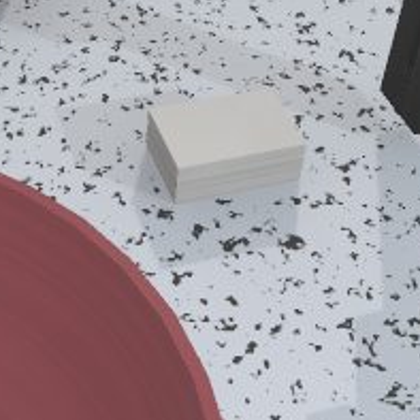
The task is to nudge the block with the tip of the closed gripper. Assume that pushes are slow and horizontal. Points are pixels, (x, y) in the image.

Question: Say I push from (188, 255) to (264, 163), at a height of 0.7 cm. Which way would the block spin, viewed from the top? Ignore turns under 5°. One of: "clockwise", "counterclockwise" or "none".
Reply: counterclockwise
